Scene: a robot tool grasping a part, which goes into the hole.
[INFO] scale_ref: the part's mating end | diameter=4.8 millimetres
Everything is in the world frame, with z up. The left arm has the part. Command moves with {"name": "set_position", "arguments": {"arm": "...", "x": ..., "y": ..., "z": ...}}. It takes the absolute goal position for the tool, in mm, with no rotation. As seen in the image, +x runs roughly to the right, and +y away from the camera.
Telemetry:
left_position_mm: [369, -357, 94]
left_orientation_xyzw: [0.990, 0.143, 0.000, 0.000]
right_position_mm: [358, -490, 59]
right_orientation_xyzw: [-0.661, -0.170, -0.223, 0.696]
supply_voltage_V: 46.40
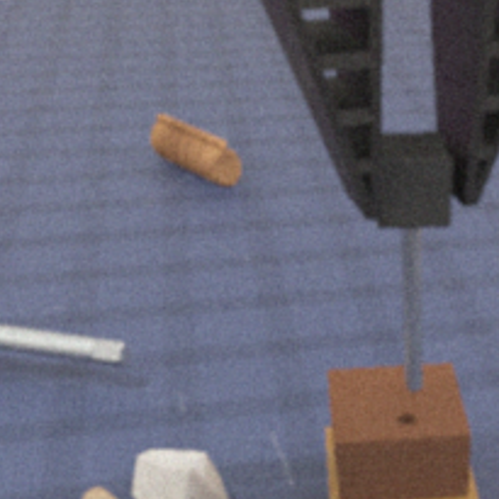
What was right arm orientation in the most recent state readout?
[-0.661, -0.170, -0.223, 0.696]
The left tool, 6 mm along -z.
{"name": "set_position", "arguments": {"arm": "left", "x": 369, "y": -357, "z": 88}}
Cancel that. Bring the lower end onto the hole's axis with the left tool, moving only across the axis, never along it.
{"name": "set_position", "arguments": {"arm": "left", "x": 367, "y": -354, "z": 94}}
